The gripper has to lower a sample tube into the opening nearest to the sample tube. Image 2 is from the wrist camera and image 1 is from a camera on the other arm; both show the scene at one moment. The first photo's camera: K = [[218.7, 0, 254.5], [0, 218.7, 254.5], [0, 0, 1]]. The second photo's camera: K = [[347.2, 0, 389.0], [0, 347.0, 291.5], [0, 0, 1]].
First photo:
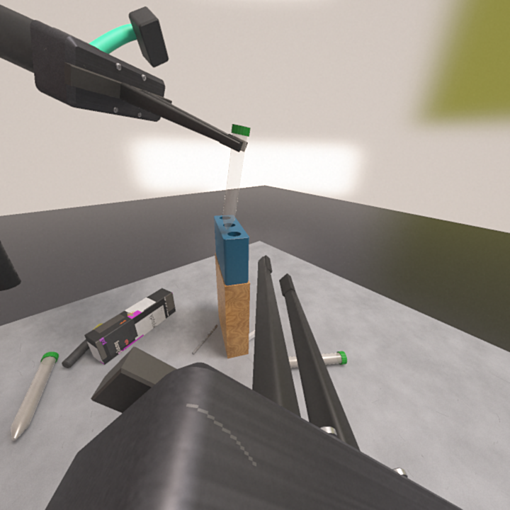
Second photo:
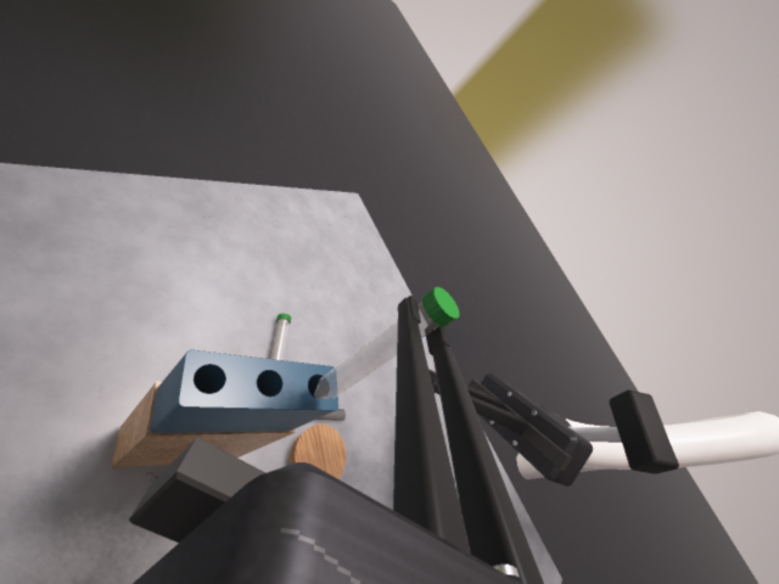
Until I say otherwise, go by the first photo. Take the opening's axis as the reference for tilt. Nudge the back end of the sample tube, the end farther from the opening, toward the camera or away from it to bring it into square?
Away from it

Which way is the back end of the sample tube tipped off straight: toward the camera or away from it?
The back end is tipped toward the camera.

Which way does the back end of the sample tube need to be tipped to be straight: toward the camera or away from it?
The back end needs to be tipped away from the camera.

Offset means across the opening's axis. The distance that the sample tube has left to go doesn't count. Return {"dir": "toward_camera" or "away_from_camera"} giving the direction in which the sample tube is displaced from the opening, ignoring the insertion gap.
{"dir": "away_from_camera"}

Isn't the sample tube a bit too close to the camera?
No

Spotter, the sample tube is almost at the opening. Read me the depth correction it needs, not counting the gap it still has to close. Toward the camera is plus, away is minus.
+3 mm

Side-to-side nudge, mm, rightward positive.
8 mm

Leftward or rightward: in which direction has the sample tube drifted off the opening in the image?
Leftward

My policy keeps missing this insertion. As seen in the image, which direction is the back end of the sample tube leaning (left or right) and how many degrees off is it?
Right, 9 degrees

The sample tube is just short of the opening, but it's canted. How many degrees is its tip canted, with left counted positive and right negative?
+9°

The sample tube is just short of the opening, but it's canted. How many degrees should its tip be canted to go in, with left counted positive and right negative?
-9°
